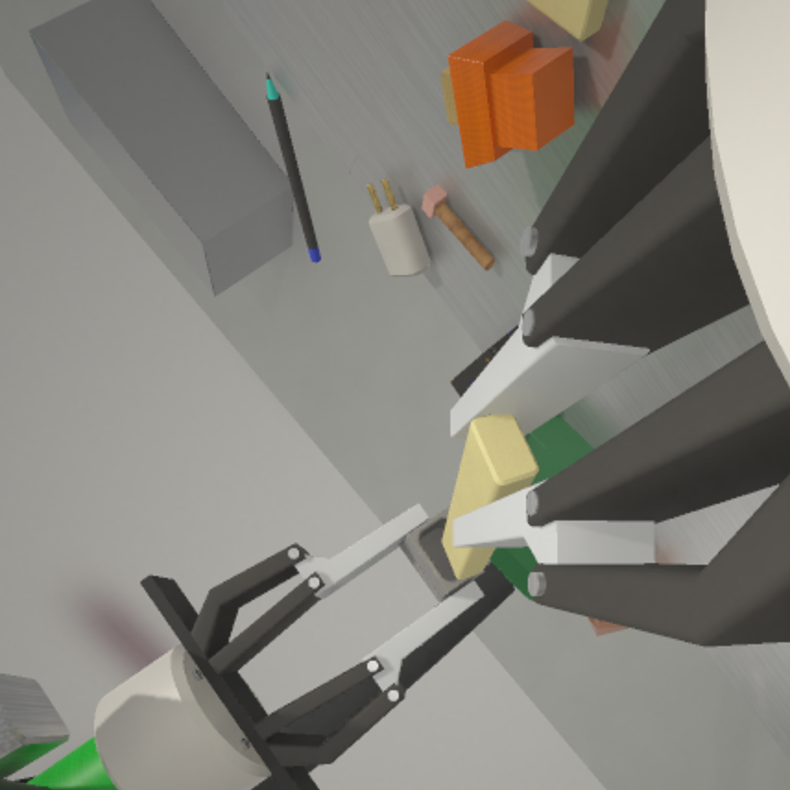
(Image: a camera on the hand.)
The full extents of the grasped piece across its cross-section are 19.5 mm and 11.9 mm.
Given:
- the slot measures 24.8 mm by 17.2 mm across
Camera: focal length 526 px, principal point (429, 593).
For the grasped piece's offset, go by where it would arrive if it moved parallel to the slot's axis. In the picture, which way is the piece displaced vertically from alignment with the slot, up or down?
Down
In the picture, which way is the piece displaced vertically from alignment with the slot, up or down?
Down
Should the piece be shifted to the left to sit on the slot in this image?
Yes
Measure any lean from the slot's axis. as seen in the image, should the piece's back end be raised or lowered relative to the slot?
it should be lowered.
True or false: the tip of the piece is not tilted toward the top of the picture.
True
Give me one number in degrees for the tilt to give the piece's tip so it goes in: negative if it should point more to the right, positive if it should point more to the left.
+3°
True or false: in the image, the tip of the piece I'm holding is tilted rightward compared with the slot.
True
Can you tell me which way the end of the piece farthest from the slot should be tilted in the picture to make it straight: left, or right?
Right
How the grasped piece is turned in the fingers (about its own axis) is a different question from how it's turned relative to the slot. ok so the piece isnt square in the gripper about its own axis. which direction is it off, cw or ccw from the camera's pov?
ccw
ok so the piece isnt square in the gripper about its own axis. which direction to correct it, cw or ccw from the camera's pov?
cw
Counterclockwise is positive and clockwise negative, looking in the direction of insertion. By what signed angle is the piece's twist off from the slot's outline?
-15°
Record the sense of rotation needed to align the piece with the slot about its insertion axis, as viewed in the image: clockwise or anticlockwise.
anticlockwise
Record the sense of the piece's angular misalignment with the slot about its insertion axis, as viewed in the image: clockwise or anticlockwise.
clockwise
